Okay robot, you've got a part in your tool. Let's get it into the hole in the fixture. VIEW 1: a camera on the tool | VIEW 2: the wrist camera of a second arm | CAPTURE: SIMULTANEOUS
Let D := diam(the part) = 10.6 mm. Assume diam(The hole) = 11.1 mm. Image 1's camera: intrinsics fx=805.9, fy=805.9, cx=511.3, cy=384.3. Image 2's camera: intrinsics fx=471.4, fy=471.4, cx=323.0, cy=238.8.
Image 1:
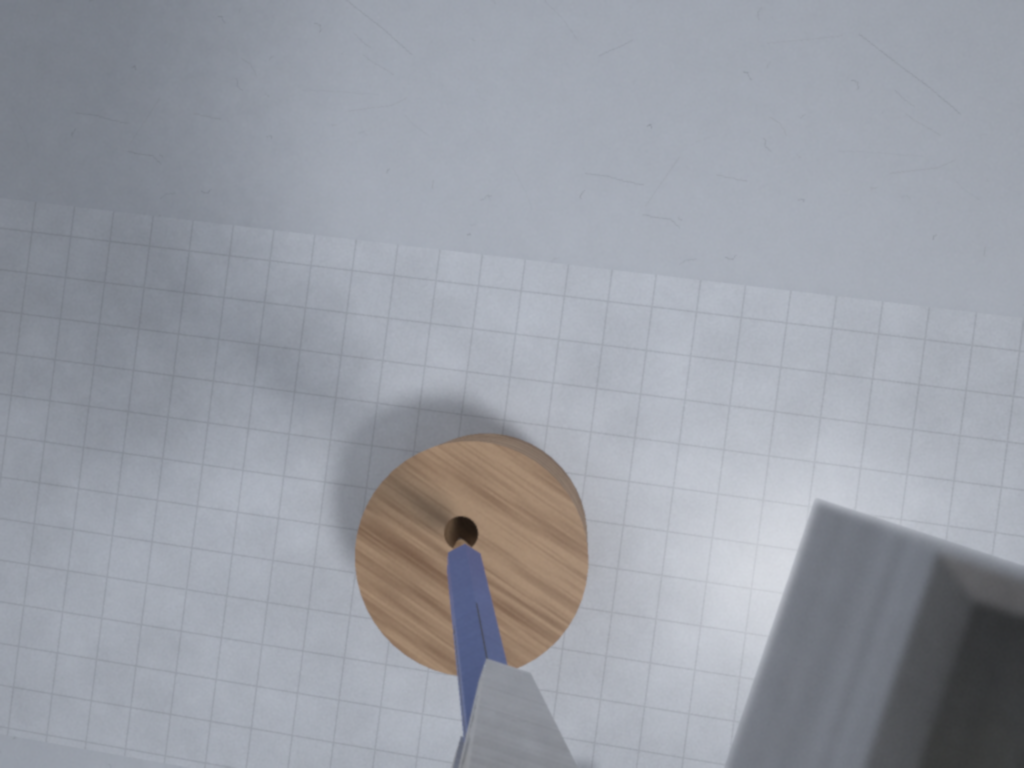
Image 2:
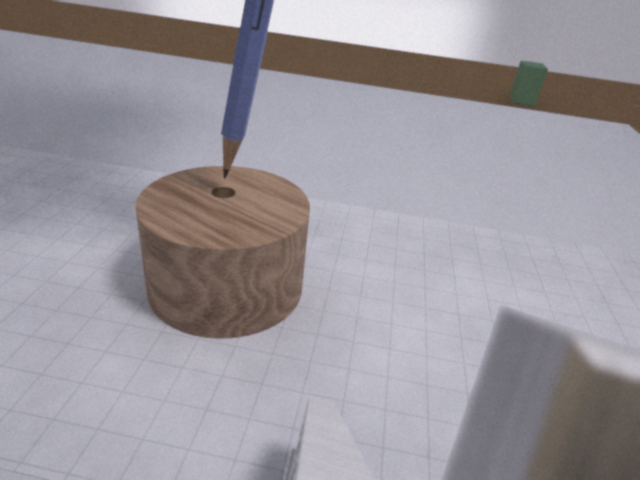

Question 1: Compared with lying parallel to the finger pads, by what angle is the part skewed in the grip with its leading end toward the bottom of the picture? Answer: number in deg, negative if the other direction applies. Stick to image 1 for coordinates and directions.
-2
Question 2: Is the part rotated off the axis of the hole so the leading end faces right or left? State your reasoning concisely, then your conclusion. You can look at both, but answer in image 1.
Leading end at [459, 539]
50 mm back along its center line: [469, 597]
If it were straight, that would be at [429, 577]
The difference has a component of 39.1 px right
At about 4.0 px/mm, that's 39.1 / 4.0 = 9.8 mm
Its tail end leans asin(9.8 / 50) = 11° that way, so its leading end points left
Final answer: left
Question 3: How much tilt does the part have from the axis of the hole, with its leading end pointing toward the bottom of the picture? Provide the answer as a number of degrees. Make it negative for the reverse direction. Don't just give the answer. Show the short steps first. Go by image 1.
Leading end at [459, 539]
50 mm back along its center line: [469, 597]
If it were straight, that would be at [429, 577]
The difference has a component of 20.8 px toward the bottom of the picture
At about 4.04 px/mm, that's 20.8 / 4.04 = 5.1 mm
Its tail end leans asin(5.1 / 50) = 6° that way, so its leading end points toward the top of the picture
Final answer: -6
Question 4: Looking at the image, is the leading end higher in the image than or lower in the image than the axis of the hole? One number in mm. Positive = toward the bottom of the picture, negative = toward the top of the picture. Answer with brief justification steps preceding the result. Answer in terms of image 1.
Leading end at [459, 539], hole at [461, 533]
Gap along the axis ≈ 7.8 mm
Pushed straight in, it lands at [463, 535]
Its miss has a component of 1.6 px toward the bottom of the picture
Scale that way ≈ 3.14 px/mm
Offset = 1.6 / 3.14 = 0.5 mm
Final answer: +0.5
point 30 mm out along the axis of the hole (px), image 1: [445, 552]
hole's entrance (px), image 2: [223, 192]
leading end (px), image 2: [224, 177]
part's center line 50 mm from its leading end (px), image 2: [245, 71]
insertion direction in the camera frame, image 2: [-0.10, 0.83, 0.54]
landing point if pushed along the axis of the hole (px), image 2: [224, 193]
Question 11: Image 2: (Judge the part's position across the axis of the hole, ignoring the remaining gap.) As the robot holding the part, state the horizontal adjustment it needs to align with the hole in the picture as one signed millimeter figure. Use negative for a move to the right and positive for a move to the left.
+0.7 mm
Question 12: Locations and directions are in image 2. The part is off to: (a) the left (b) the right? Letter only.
b
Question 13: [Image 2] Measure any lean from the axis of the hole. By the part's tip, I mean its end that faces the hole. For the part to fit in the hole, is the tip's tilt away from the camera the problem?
Yes
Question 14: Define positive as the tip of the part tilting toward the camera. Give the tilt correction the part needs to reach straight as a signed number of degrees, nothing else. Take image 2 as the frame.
8
